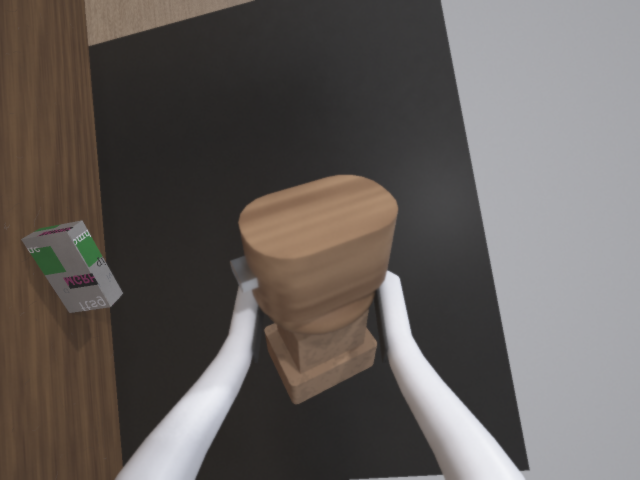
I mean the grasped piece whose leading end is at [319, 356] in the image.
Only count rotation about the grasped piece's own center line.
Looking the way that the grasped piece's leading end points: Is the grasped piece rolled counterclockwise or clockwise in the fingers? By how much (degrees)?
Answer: 28° counterclockwise
